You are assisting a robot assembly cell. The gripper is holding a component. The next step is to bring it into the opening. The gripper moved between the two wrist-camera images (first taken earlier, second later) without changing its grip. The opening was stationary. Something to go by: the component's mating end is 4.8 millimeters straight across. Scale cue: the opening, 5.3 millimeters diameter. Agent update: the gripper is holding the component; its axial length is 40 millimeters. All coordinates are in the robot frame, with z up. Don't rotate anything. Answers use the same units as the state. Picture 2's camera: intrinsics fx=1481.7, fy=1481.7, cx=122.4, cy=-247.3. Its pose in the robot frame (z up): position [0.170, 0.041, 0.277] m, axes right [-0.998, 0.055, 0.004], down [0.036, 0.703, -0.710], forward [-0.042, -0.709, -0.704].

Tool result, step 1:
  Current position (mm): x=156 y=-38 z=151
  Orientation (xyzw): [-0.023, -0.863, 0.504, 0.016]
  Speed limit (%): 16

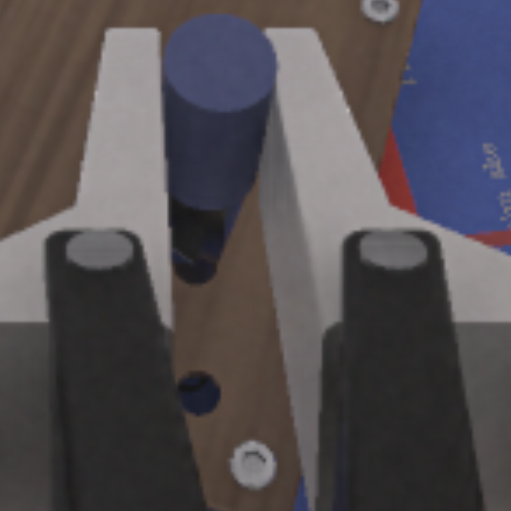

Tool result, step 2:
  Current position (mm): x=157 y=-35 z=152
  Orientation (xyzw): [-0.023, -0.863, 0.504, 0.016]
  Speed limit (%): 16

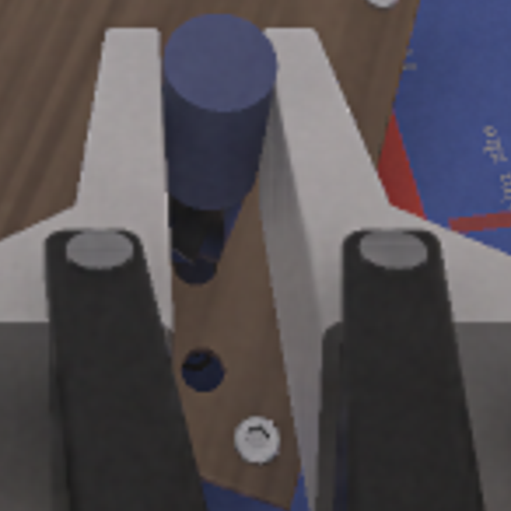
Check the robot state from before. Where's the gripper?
x=157 y=-35 z=152
